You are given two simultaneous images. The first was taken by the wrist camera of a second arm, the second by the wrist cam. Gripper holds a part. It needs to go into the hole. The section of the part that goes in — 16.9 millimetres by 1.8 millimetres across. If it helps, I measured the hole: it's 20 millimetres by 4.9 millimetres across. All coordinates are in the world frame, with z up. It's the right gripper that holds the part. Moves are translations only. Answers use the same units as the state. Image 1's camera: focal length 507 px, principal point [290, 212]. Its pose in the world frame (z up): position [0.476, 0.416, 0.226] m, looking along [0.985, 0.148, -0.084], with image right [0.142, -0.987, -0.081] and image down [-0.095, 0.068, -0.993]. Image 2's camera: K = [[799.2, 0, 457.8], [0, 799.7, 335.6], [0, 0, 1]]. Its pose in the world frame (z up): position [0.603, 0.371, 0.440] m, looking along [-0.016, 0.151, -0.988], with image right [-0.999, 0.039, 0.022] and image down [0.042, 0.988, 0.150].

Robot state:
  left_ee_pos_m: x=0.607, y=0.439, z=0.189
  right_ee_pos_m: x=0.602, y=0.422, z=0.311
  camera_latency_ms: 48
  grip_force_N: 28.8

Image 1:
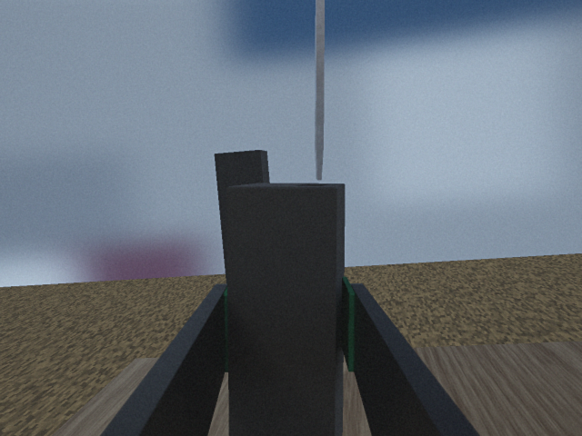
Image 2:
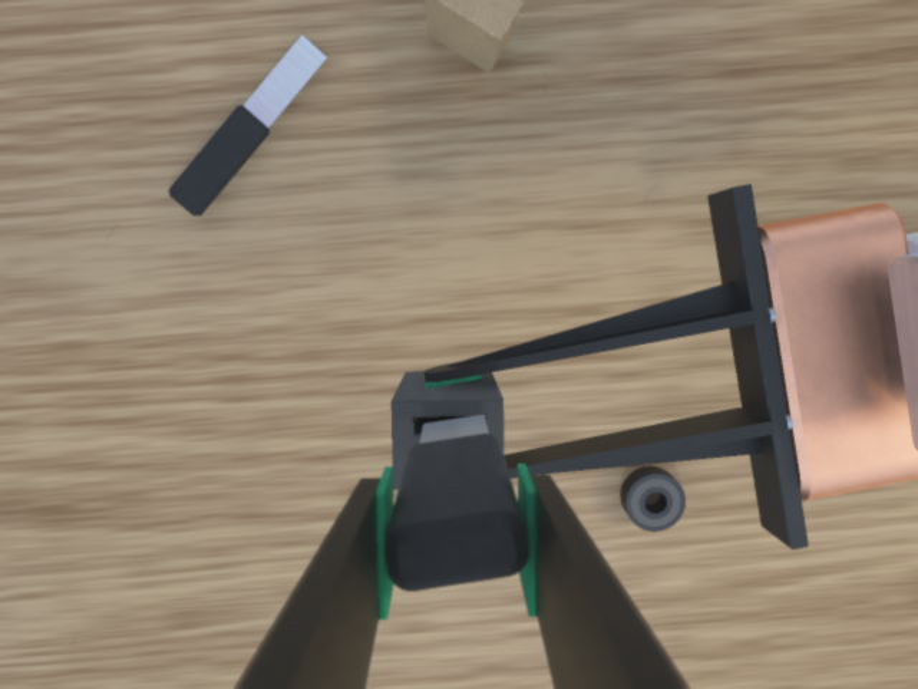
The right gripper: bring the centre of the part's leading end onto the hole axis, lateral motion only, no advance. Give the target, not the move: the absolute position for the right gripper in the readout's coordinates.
x=0.604, y=0.424, z=0.311
